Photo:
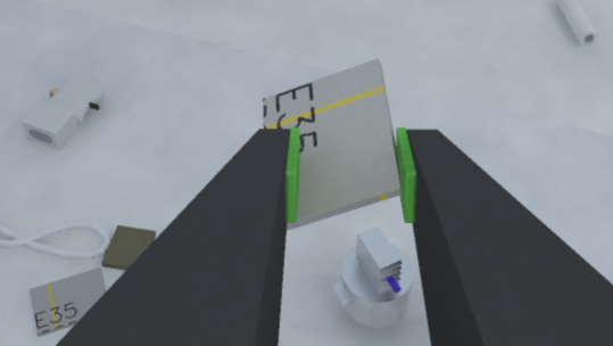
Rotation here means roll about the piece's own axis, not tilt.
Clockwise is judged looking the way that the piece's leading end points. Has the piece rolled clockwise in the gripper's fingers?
No
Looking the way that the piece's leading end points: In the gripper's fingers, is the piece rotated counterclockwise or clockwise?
Counterclockwise
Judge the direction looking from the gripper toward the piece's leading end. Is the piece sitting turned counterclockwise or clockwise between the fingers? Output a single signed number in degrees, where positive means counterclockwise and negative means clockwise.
22
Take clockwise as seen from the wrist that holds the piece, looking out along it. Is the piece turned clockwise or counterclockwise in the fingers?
Counterclockwise
